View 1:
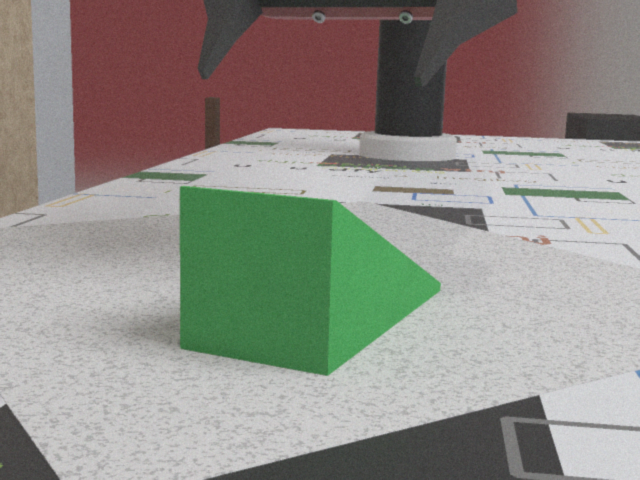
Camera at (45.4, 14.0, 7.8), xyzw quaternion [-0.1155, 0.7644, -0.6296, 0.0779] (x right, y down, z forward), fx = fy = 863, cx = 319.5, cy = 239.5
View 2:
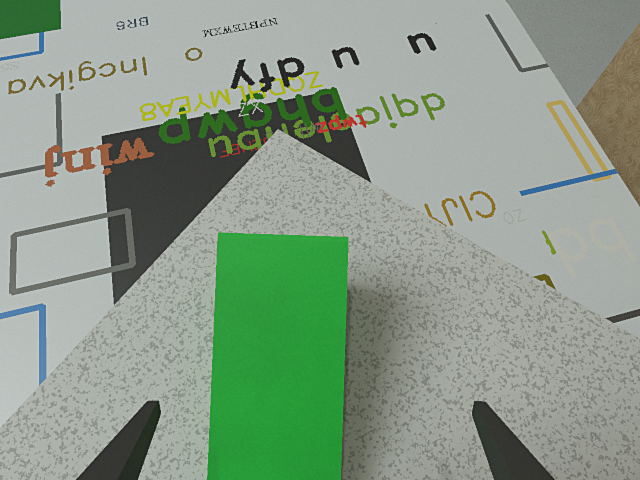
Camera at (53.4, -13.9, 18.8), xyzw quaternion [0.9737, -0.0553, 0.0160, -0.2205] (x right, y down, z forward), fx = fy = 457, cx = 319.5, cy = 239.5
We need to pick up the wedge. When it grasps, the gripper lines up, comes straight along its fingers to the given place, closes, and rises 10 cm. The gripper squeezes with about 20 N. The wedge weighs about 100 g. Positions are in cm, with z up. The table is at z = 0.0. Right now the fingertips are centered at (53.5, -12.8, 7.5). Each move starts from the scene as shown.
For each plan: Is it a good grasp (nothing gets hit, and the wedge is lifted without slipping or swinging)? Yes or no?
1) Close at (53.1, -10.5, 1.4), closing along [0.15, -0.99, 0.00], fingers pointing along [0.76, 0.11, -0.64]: No
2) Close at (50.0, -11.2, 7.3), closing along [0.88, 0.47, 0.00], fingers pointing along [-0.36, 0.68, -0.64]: No
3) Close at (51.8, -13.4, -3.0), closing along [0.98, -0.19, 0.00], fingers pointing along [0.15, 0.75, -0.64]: No
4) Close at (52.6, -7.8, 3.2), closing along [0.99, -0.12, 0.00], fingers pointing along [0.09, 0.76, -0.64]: Yes
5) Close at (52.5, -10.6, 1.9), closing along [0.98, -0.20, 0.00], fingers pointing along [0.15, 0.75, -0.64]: Yes
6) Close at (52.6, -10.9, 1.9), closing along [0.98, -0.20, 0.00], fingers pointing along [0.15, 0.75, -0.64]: Yes
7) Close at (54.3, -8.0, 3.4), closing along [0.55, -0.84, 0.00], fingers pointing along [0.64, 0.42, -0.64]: No
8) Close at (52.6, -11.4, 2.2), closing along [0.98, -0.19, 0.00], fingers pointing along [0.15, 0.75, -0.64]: Yes
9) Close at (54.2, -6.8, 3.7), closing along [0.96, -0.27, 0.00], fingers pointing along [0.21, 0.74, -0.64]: Yes
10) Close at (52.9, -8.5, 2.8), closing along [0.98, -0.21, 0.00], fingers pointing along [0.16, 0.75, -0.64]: Yes
